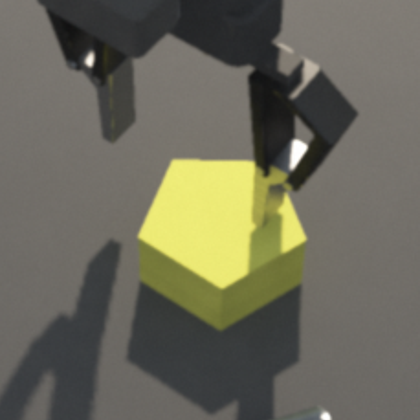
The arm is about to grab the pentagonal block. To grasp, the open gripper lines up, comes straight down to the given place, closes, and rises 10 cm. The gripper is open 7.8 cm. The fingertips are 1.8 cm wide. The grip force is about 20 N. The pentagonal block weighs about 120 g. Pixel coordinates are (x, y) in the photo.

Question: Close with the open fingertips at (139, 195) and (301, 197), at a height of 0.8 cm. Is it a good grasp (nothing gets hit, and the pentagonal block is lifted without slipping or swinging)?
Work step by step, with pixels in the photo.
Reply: Way in: clear.
The fingers overlap it by 2.6 cm from their tips.
Width at the pads: 5.2 cm
Once gripped, the pads press on it about 20° from head-on.
Weight: about 120 g
Center of mass: (221, 238), 3.0 cm horizontally from the middle of where it's gripped
The pads can hold that.
Answer: Yes
